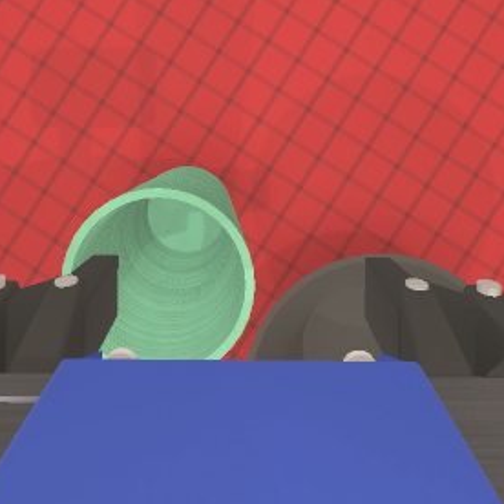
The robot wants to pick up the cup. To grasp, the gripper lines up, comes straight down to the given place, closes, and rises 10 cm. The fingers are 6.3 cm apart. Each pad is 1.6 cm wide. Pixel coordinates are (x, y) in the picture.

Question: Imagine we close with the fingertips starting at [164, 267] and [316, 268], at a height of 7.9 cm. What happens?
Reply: It's held firmly, and lifts cleanly.
